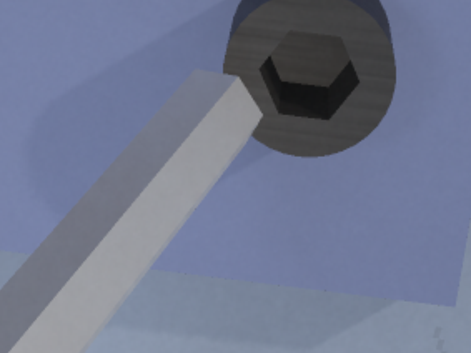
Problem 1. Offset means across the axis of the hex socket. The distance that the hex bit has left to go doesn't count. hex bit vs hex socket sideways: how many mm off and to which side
5.4 mm, left
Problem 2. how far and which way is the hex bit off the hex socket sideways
5.4 mm left
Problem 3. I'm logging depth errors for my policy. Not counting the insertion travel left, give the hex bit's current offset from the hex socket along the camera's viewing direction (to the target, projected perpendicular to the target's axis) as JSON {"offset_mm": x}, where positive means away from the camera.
{"offset_mm": 1.7}
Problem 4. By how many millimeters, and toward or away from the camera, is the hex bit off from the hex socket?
1.7 mm away from the camera.
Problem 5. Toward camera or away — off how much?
1.7 mm away from the camera.
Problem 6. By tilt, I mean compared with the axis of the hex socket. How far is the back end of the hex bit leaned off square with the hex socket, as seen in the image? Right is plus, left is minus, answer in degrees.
-20°
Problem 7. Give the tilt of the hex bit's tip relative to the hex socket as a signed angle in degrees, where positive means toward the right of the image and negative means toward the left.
+20°
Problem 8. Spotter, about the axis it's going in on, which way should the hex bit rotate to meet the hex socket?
Clockwise
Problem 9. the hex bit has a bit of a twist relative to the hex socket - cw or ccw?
ccw
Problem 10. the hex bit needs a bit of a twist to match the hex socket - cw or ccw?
cw
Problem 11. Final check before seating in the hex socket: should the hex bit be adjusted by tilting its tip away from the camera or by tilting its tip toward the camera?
It should be adjusted by tilting its tip 18° away from the camera.
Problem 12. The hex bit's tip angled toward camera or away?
toward
